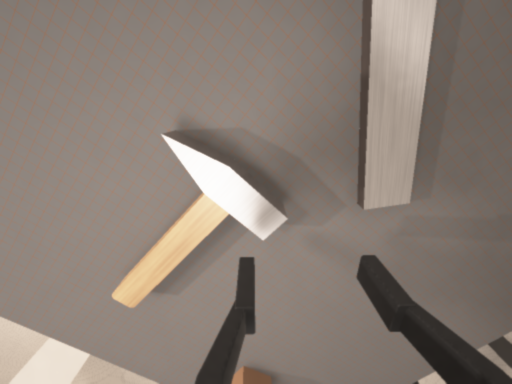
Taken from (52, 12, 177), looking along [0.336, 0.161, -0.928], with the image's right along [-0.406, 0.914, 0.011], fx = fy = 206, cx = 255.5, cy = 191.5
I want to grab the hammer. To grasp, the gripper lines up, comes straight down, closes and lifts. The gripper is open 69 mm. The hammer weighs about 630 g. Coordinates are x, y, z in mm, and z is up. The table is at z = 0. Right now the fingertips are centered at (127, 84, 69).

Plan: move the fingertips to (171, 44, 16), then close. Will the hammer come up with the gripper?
No.
